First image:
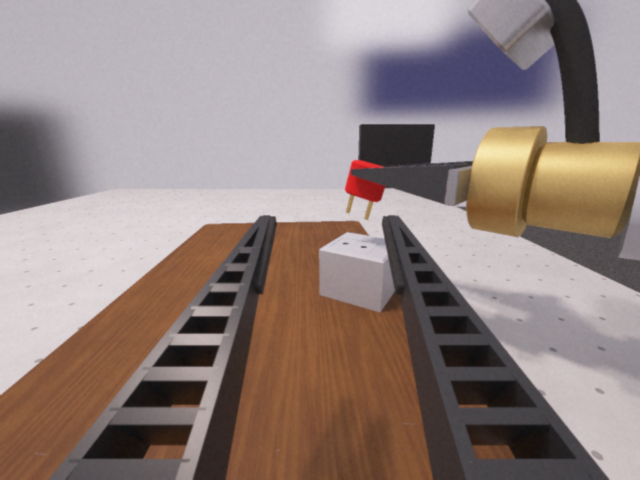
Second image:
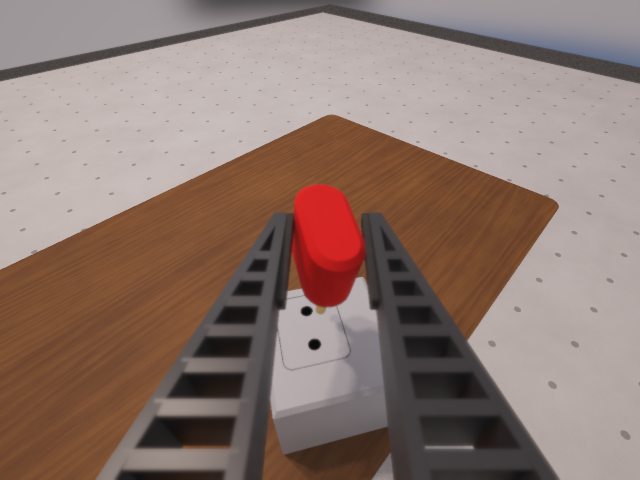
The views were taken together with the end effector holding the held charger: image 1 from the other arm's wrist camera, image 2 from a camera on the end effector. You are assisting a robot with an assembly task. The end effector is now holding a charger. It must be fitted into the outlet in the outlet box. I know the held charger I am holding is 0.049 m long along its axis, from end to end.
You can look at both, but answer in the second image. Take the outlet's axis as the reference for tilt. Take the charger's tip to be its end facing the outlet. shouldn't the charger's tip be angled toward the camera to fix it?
yes
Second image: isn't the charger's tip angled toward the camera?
no
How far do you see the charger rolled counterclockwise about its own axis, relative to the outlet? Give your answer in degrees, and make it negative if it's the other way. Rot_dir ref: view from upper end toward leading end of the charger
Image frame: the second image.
3
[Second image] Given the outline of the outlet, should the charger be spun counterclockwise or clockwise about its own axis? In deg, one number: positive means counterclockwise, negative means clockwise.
-3
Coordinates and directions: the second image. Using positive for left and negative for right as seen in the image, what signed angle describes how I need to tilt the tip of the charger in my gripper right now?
-7°
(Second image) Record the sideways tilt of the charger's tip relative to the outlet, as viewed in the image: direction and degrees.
Left, 7°
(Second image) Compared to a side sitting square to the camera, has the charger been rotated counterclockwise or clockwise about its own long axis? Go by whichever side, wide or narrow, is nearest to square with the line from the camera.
counterclockwise
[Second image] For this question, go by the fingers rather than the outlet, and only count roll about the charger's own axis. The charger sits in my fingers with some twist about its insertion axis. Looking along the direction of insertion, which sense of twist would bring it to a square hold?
Clockwise
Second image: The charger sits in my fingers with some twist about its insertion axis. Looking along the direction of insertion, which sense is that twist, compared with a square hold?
Counterclockwise
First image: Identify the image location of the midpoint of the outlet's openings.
(354, 245)
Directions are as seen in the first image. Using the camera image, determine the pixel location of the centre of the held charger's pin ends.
(356, 216)
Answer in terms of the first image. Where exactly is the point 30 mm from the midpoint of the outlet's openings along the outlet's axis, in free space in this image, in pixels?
(355, 214)
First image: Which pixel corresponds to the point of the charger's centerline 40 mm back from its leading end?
(368, 174)
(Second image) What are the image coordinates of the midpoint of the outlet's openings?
(310, 327)
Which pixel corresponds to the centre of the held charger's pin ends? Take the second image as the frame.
(314, 289)
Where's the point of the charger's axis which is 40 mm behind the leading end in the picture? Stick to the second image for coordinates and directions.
(326, 235)
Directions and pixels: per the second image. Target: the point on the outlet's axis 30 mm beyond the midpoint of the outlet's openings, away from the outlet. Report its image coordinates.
(308, 288)
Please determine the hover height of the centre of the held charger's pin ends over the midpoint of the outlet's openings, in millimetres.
28.1 mm
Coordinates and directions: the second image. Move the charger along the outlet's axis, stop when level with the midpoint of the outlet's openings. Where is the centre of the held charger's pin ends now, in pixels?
(316, 325)
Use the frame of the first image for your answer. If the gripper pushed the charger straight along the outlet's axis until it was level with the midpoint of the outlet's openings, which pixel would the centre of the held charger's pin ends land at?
(355, 244)
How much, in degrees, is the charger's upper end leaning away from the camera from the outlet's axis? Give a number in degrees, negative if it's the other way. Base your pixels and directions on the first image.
0
